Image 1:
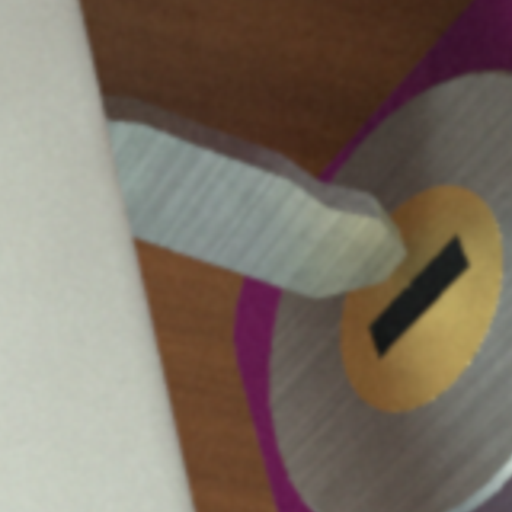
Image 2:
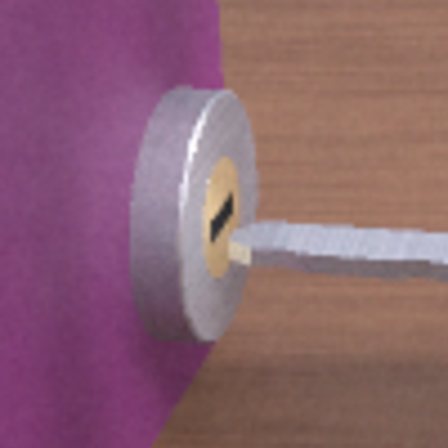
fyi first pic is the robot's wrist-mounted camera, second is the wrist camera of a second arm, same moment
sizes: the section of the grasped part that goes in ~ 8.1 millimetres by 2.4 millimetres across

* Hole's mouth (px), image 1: [418, 297]
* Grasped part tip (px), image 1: [391, 254]
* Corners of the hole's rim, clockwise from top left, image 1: [457, 233], [471, 266], [379, 360], [368, 326]
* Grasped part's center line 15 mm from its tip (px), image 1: [174, 179]
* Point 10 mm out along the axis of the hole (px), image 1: [279, 241]
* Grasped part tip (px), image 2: [230, 244]
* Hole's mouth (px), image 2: [221, 217]
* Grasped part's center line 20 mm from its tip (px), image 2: [401, 255]
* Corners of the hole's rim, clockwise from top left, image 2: [231, 190], [233, 212], [211, 245], [209, 222]
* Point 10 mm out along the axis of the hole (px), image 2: [305, 224]
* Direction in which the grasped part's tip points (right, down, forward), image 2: [-0.97, -0.07, 0.22]
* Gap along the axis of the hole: 0.9 mm
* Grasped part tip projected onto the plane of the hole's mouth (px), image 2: [223, 243]
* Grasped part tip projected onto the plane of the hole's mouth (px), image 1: [402, 259]

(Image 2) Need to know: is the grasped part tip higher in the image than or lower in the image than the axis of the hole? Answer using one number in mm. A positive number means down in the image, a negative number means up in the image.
3.0

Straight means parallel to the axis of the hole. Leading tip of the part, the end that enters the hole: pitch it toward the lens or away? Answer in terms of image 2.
Away

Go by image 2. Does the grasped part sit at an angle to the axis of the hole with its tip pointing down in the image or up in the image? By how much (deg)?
Down, 0.8°

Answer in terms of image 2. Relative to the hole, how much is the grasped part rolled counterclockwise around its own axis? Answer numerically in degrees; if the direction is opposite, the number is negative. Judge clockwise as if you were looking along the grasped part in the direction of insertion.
0.0

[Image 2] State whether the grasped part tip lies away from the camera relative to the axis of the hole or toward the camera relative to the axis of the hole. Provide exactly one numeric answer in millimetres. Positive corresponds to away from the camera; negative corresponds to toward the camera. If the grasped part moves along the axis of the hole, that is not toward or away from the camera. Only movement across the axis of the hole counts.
1.6

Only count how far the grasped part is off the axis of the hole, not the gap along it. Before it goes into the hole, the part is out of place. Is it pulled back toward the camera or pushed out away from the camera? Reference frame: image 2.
Pushed out
